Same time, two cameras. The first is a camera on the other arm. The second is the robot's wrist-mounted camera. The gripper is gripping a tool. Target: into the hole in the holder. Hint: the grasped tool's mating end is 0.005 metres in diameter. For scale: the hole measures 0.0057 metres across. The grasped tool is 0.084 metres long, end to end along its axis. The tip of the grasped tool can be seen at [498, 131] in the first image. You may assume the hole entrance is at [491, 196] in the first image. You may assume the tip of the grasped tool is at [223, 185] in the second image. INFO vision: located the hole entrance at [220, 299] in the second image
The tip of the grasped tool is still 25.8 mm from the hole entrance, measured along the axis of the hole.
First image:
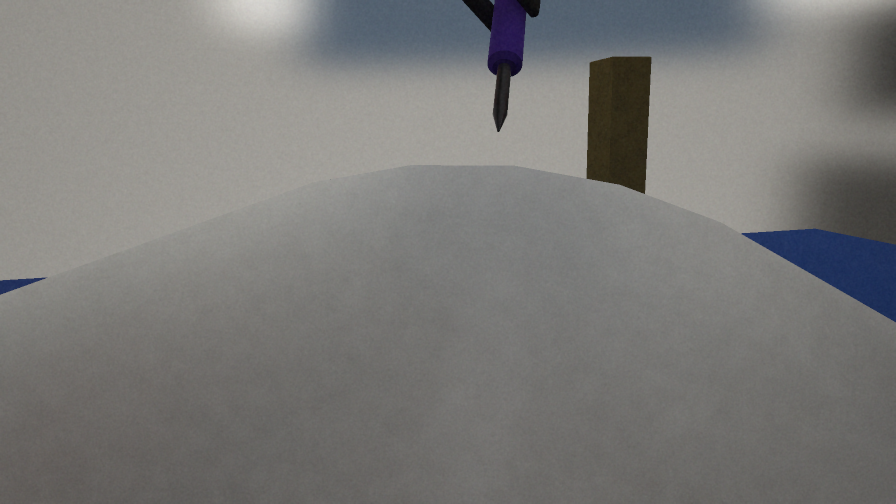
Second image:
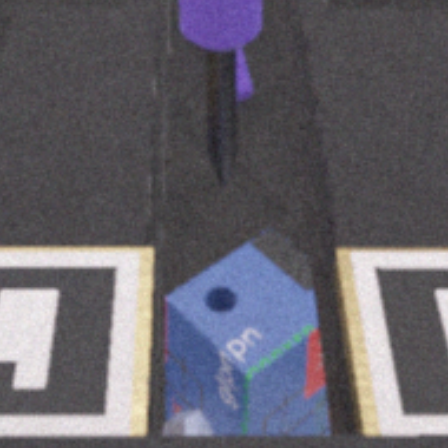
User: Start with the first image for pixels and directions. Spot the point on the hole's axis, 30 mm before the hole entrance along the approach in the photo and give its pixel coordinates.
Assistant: [500, 123]

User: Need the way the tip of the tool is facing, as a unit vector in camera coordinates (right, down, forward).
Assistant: [-0.11, 0.86, -0.50]

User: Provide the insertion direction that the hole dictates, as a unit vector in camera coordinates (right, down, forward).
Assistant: [-0.14, 0.86, -0.49]

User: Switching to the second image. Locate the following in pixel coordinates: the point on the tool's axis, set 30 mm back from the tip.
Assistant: [221, 32]

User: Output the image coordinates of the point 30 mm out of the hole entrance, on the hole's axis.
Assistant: [222, 161]

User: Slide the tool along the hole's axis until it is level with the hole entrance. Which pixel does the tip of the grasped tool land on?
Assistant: [221, 303]

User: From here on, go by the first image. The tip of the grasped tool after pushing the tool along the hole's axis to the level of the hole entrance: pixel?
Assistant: [490, 195]

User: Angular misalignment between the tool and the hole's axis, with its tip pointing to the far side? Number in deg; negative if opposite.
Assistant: -1

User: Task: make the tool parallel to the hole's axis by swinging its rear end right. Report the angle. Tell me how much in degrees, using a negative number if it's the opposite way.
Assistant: 1
